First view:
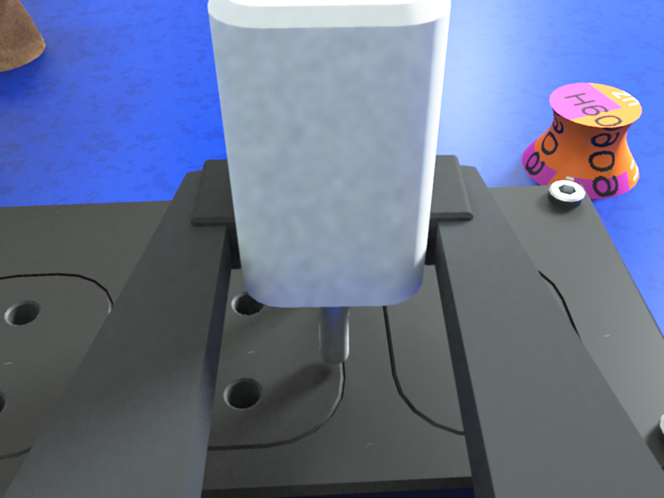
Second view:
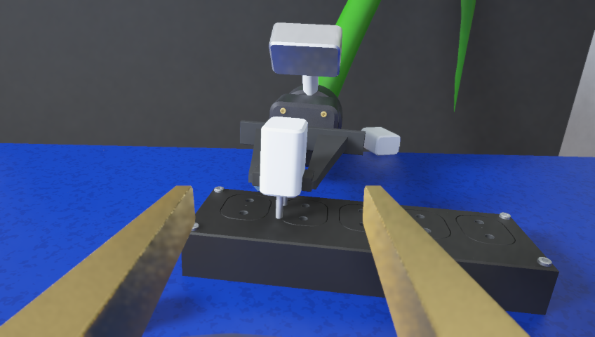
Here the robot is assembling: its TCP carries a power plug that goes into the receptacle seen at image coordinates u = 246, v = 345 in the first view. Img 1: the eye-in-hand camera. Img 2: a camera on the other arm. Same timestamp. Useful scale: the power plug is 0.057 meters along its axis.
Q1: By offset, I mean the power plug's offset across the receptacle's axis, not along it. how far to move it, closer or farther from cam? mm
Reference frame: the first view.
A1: closer, 4.5 mm
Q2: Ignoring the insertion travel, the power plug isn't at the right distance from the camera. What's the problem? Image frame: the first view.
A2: It's too far from the camera.
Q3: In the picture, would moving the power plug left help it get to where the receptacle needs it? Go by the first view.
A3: Yes
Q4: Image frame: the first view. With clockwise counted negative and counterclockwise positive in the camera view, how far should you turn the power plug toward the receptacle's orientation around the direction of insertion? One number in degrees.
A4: +2°
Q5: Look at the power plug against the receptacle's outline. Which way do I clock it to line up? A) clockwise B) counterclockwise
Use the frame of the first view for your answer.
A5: B
